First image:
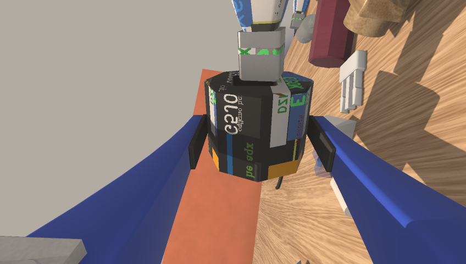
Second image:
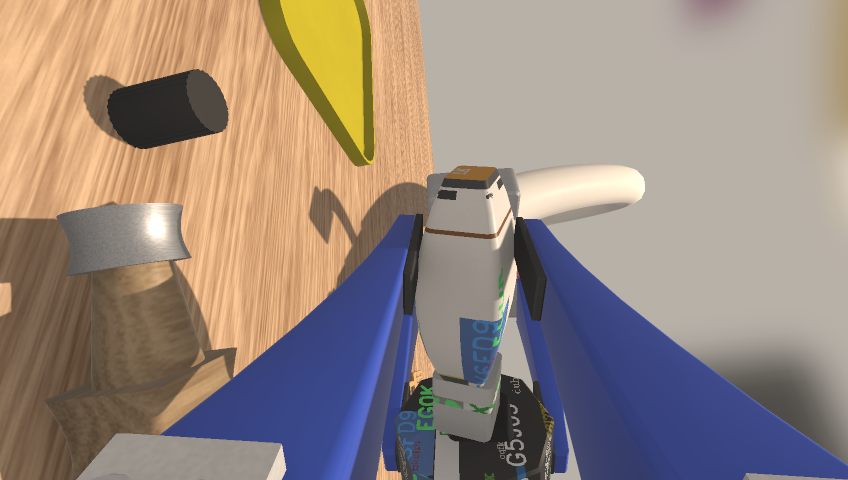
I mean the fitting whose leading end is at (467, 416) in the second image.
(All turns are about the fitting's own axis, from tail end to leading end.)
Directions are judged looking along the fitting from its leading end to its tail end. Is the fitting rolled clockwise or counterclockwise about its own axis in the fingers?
counterclockwise
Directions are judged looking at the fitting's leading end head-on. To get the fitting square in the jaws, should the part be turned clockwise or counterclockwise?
clockwise
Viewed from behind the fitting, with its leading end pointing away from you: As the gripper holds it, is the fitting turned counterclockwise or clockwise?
clockwise
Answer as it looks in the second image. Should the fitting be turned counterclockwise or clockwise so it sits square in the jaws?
counterclockwise
